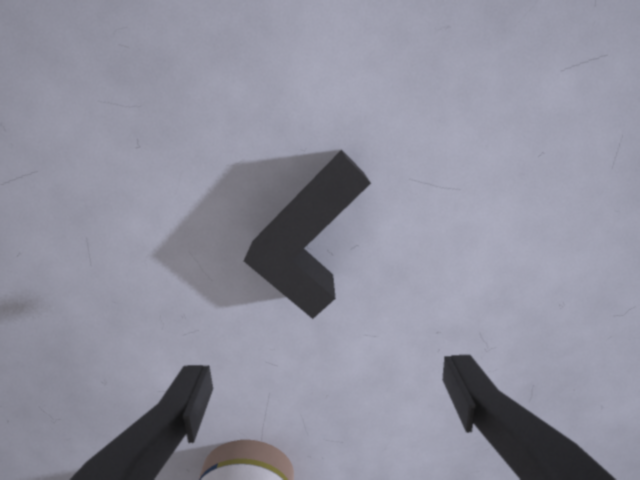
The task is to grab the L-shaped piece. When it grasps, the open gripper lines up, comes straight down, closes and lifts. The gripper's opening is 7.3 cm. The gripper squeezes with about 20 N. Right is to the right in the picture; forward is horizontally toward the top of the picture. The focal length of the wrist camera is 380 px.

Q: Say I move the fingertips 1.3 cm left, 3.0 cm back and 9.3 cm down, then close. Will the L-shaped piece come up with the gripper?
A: No

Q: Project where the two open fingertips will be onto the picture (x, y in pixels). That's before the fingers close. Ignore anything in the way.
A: (236, 309) and (363, 304)

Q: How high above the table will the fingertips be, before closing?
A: 0.9 cm
